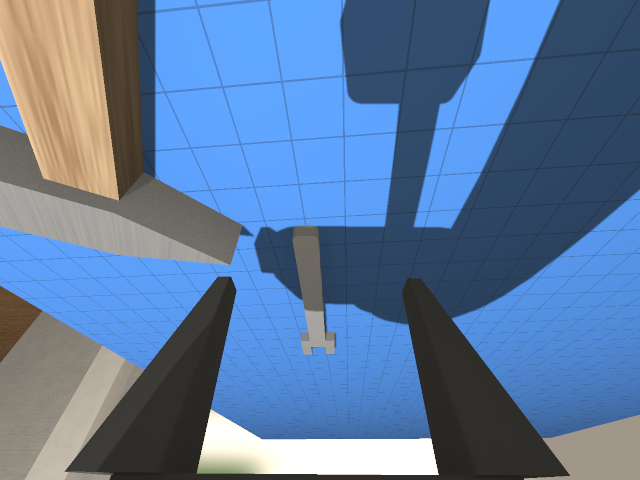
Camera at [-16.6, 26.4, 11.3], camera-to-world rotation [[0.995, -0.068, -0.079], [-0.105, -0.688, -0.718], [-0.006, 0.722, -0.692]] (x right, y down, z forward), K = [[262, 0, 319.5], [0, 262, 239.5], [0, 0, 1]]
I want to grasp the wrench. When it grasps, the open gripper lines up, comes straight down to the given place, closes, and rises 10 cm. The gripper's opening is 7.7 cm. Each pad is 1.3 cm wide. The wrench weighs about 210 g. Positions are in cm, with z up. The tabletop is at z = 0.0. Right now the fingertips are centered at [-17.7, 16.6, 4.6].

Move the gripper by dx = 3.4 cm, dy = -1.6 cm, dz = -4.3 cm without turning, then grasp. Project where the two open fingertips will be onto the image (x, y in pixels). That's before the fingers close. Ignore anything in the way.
[314, 235] and [443, 236]

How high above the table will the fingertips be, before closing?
0.2 cm

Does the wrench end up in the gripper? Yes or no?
No

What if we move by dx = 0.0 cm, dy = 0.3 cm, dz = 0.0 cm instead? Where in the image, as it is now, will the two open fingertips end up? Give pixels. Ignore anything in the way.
[231, 279] and [405, 281]

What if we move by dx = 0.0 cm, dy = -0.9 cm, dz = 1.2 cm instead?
[234, 318] and [408, 319]

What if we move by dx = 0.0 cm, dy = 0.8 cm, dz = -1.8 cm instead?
[236, 241] and [398, 242]

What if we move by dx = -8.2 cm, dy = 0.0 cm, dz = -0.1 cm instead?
[68, 290] and [228, 291]
